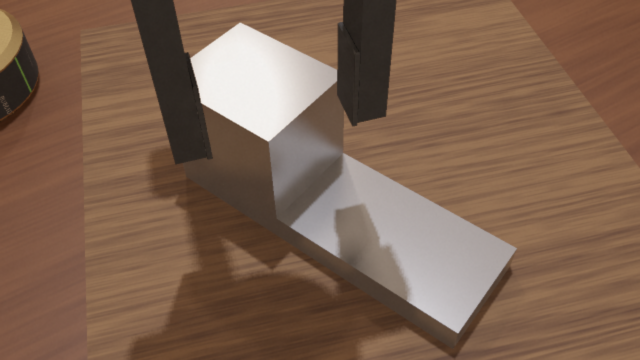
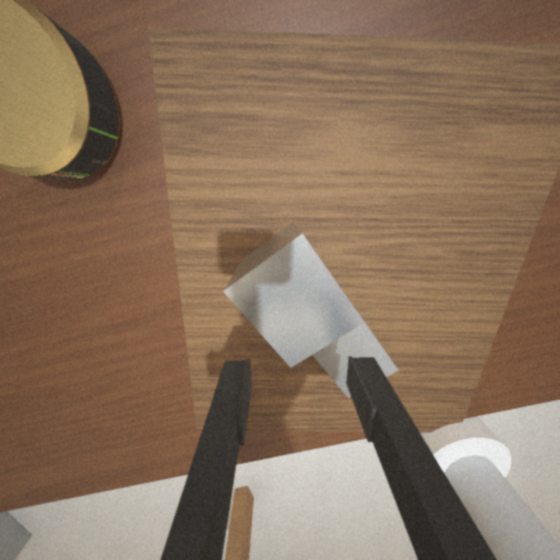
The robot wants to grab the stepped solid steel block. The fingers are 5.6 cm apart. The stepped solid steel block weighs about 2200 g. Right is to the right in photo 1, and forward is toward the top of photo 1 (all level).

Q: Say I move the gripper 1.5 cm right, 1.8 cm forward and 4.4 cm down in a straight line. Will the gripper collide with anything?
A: Yes.
